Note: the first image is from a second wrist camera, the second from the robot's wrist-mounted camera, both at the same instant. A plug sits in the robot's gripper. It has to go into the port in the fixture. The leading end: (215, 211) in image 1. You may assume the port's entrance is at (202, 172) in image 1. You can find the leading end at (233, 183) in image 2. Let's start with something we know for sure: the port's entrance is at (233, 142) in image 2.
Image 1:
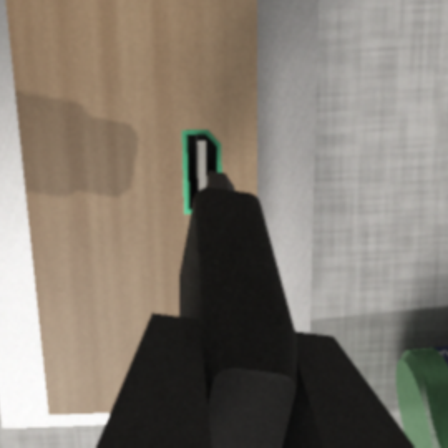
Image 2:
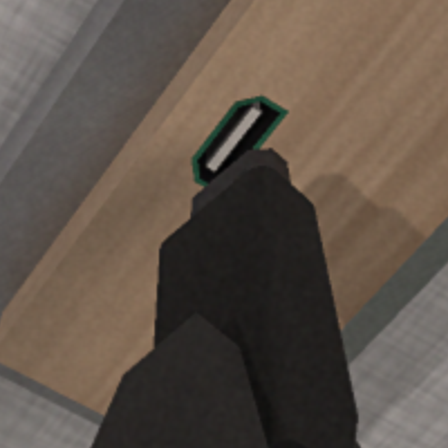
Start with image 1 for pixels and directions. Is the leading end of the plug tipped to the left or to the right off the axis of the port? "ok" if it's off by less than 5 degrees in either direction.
ok
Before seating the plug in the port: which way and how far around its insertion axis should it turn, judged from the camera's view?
counterclockwise 11°
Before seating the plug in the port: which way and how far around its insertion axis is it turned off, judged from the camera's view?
clockwise 11°
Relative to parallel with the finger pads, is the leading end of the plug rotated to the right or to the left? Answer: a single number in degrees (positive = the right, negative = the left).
1
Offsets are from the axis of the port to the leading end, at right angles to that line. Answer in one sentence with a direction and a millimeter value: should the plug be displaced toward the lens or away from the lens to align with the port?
It should be displaced 1.0 mm toward the lens.
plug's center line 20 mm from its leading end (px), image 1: (224, 286)
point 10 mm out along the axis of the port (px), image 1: (205, 199)
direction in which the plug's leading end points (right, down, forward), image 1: [0.00, -0.26, 0.96]
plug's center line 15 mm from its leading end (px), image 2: (238, 262)
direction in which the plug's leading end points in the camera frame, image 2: [0.04, -0.39, 0.92]
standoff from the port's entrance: 12.4 mm
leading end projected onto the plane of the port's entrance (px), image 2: (229, 133)
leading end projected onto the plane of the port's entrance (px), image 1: (210, 176)
